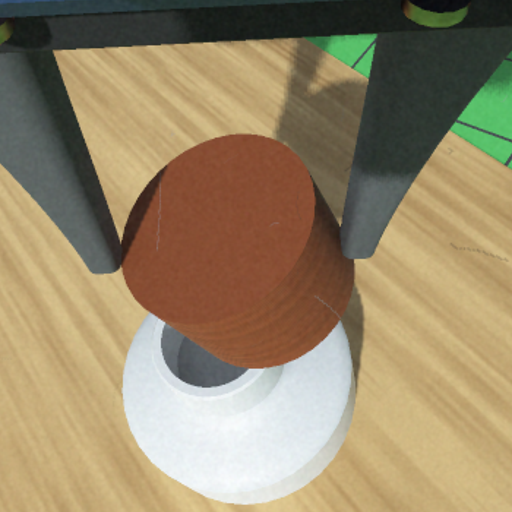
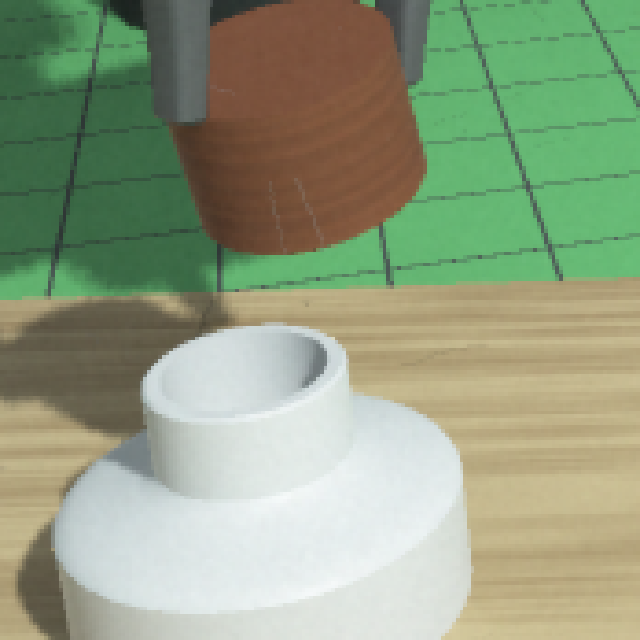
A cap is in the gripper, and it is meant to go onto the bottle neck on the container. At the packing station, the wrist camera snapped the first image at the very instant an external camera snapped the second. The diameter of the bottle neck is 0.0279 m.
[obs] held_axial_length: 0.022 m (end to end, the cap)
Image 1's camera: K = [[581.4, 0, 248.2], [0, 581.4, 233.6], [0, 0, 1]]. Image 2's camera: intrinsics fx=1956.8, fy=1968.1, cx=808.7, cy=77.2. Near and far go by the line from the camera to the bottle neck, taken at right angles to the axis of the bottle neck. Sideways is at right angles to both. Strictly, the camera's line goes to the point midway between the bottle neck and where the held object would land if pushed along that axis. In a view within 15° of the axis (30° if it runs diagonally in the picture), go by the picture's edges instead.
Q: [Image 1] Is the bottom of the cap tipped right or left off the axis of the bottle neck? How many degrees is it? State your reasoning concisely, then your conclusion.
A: Bottom at (266, 280)
20 mm back along its center line: (217, 227)
If it were straight, that would be at (242, 219)
The difference has a component of 26.2 px left
At about 6.62 px/mm, that's 26.2 / 6.62 = 4.0 mm
Its rear end leans asin(4.0 / 20) = 12° that way, so its bottom points right
=> right, 12 deg

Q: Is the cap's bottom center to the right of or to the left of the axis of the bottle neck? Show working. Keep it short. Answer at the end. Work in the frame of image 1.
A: Bottom at (266, 280), bottle neck at (212, 334)
Gap along the axis ≈ 21.5 mm
Pushed straight on, it lands at (284, 327)
Its miss has a component of 67.7 px right
Scale that way ≈ 4.75 px/mm
Offset = 67.7 / 4.75 = 14.3 mm
=> right
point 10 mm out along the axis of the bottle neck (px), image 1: (199, 315)
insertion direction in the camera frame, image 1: [0.20, 0.53, 0.83]
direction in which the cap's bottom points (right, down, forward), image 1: [0.40, 0.47, 0.79]
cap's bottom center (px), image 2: (314, 188)
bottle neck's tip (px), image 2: (244, 369)
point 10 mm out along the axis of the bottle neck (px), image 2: (235, 304)
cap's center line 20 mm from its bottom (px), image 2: (278, 67)
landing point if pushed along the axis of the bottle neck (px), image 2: (331, 324)

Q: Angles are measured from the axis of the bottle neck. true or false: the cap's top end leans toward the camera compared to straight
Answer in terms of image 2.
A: true

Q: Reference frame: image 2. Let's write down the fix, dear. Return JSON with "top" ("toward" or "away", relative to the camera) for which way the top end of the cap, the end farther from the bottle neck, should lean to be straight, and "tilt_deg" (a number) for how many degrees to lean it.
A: {"top": "away", "tilt_deg": 8}

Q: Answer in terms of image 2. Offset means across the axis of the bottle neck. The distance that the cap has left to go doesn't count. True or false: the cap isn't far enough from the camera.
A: False

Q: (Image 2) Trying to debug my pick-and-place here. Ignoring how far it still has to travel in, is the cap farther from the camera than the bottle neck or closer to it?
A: Farther
